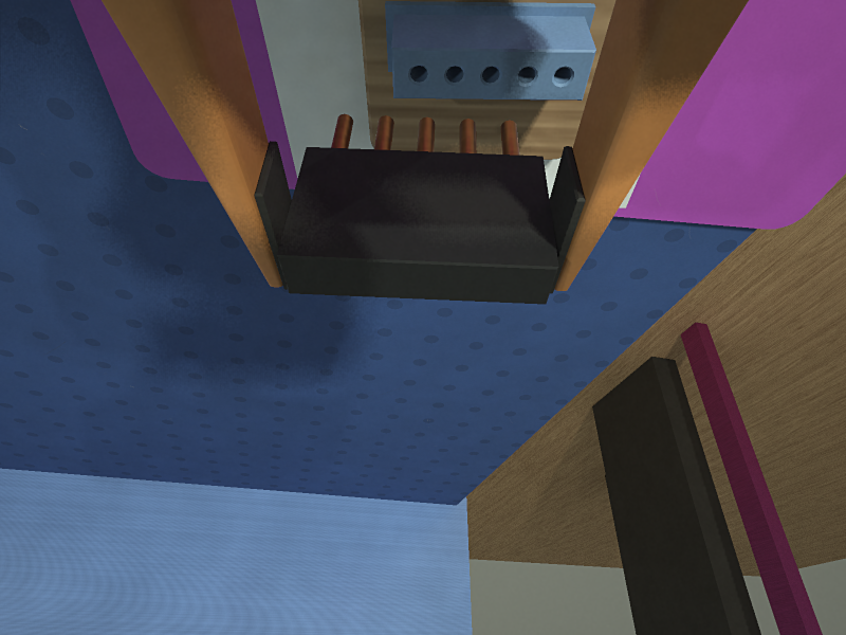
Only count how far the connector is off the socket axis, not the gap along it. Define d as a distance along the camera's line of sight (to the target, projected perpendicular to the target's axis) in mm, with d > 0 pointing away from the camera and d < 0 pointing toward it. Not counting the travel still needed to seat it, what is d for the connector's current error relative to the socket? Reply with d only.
-3.7
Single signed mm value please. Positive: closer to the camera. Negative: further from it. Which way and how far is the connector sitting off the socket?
3.7
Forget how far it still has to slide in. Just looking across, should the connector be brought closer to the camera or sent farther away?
farther away
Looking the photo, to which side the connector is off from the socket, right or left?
Left
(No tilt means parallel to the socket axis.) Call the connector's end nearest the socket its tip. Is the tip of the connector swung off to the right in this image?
Yes.
